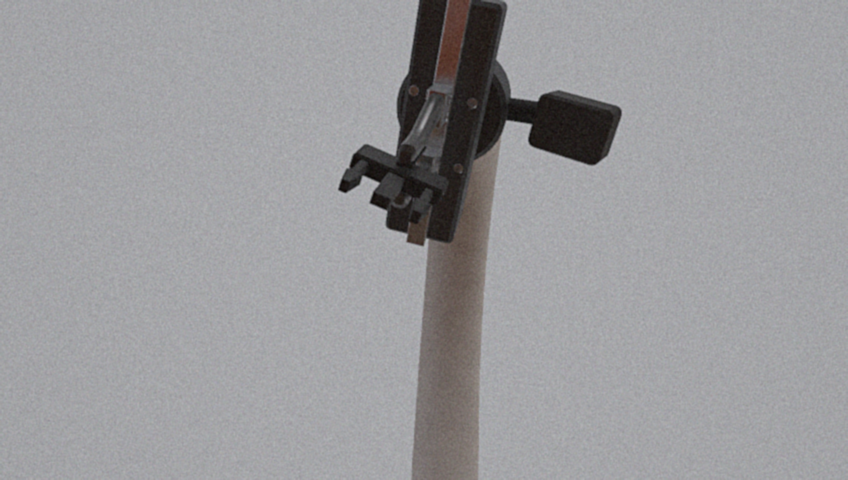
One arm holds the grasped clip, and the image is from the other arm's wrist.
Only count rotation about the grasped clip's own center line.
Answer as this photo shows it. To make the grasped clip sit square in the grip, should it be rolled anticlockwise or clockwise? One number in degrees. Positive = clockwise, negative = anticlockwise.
-11
